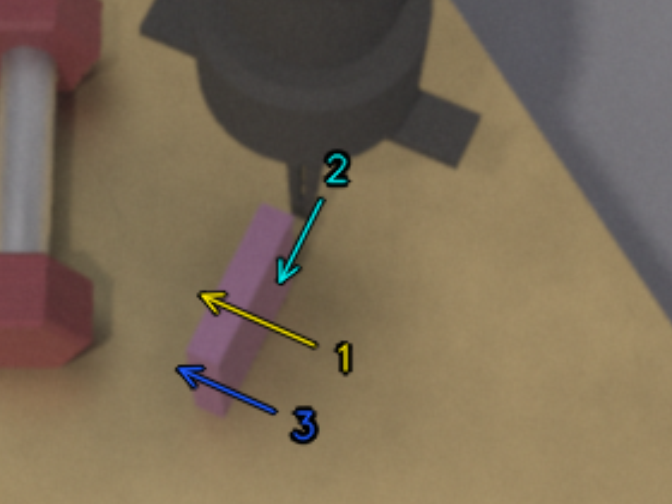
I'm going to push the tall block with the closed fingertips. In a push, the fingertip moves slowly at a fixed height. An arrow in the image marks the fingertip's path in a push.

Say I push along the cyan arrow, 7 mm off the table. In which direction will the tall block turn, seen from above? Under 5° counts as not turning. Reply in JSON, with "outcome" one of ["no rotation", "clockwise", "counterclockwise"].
{"outcome": "no rotation"}
